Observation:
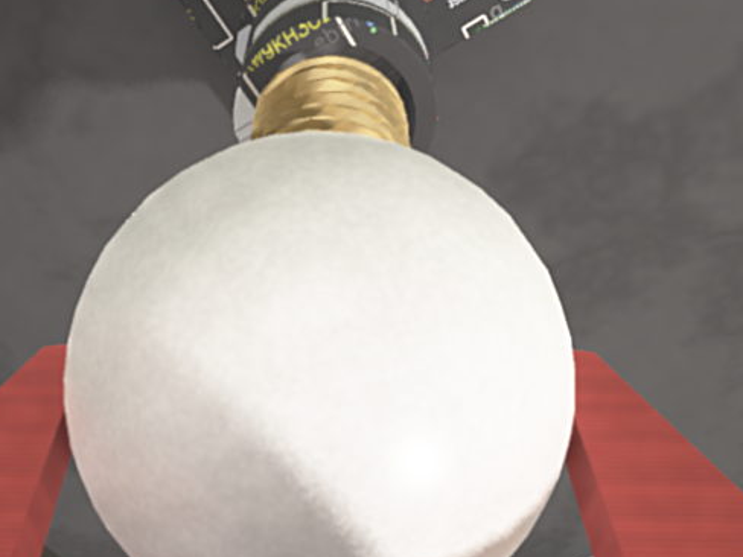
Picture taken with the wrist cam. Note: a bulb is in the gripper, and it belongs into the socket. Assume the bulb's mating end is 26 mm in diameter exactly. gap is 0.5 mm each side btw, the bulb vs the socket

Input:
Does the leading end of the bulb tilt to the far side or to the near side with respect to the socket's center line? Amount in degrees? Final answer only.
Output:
Near side, 1.8°

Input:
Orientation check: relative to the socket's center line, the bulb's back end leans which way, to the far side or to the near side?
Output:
Far side

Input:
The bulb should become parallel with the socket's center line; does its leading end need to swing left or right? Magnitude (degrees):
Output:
Left, 1.6°

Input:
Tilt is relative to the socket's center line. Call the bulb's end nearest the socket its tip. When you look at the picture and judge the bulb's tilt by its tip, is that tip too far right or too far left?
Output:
The tip is too far right.

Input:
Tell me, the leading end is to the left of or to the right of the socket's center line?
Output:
Left

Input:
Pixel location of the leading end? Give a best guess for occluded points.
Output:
(330, 127)

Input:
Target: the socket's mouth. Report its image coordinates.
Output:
(335, 124)

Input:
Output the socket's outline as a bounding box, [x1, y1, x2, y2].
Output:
[255, 43, 415, 193]

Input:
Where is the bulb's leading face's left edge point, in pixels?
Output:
(260, 128)

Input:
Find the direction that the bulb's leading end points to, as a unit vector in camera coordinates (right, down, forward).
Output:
[0.06, -0.71, 0.70]

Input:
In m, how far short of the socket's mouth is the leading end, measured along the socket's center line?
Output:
0.0020 m

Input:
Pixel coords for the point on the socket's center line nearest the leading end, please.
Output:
(335, 129)

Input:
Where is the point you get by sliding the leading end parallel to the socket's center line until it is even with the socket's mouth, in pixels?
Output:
(330, 121)

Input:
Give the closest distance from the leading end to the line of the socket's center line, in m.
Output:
0.0010 m
